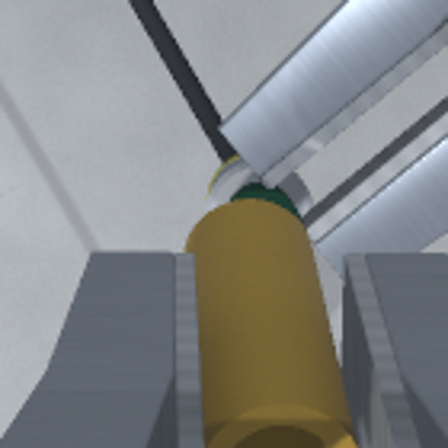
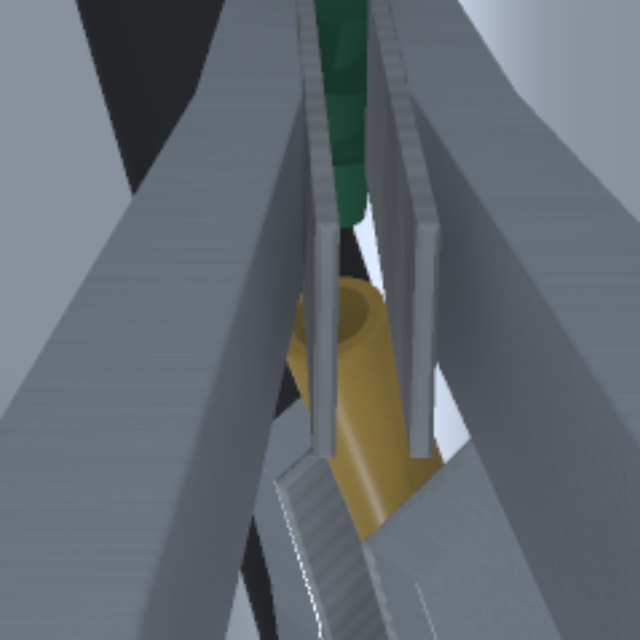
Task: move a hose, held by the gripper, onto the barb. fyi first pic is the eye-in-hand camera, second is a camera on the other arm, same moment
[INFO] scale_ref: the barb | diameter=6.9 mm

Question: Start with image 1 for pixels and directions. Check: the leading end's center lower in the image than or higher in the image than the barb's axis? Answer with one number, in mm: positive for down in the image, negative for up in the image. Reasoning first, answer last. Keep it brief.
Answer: Leading end at [247, 257], barb at [264, 233]
Gap along the axis ≈ 11.5 mm
Pushed straight on, it lands at [246, 247]
Its miss has a component of 13.4 px down in the image
Scale that way ≈ 11.76 px/mm
Offset = 13.4 / 11.76 = 1.1 mm
Final answer: 1.1
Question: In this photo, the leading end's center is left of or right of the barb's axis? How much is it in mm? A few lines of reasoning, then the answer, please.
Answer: Leading end at [247, 257], barb at [264, 233]
Gap along the axis ≈ 11.5 mm
Pushed straight on, it lands at [246, 247]
Its miss has a component of 17.9 px left
Scale that way ≈ 11.74 px/mm
Offset = 17.9 / 11.74 = 1.5 mm
Final answer: Left, 1.5 mm
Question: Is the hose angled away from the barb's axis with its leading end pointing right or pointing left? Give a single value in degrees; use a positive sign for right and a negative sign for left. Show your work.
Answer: Leading end at [247, 257]
20 mm back along its center line: [266, 380]
If it were straight, that would be at [250, 279]
The difference has a component of 16.2 px right
At about 14.48 px/mm, that's 16.2 / 14.48 = 1.1 mm
Its tail end leans asin(1.1 / 20) = 3° that way, so its leading end points left
Final answer: -3
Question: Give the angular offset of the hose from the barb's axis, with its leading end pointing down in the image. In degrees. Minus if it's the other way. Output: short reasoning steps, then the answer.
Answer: Leading end at [247, 257]
20 mm back along its center line: [266, 380]
If it were straight, that would be at [250, 279]
The difference has a component of 102.5 px down in the image
At about 14.53 px/mm, that's 102.5 / 14.53 = 7.1 mm
Its tail end leans asin(7.1 / 20) = 21° that way, so its leading end points up in the image
Final answer: -21
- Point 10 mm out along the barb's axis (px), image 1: [266, 241]
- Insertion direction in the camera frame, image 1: [0.05, 0.04, 1.00]
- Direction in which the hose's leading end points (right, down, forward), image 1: [-0.01, -0.31, 0.95]
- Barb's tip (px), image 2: [334, 212]
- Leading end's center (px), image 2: [330, 316]
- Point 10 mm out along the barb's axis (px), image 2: [332, 313]
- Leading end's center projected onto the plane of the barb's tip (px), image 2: [332, 202]
